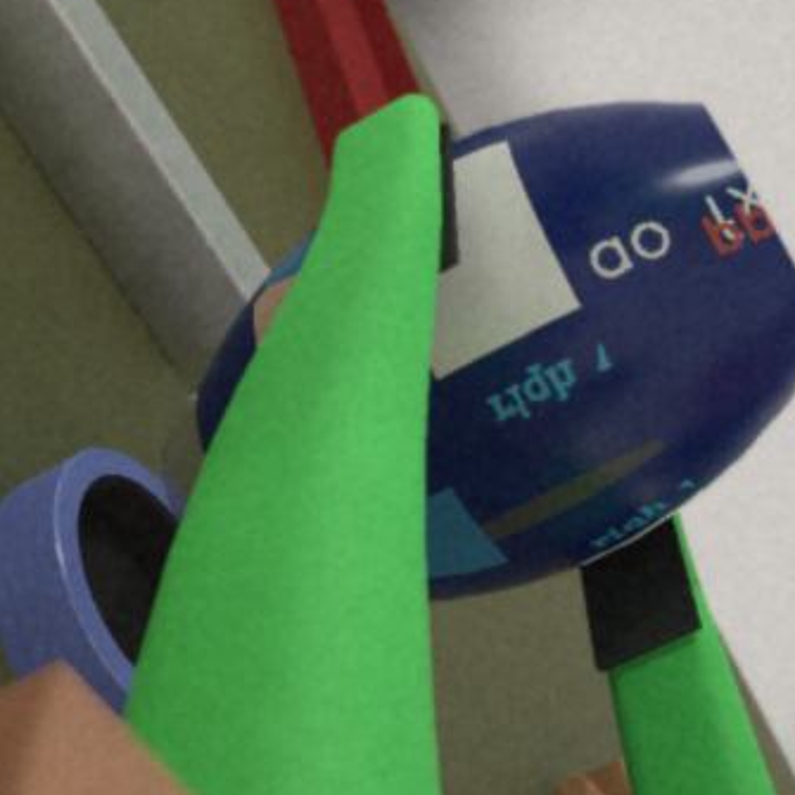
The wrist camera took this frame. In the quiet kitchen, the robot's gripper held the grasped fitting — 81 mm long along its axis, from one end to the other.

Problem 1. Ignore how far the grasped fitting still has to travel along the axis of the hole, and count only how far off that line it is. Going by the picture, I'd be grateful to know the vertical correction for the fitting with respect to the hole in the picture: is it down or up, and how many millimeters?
Down, 5.1 mm
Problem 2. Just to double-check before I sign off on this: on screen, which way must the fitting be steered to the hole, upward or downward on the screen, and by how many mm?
Downward, 5.1 mm
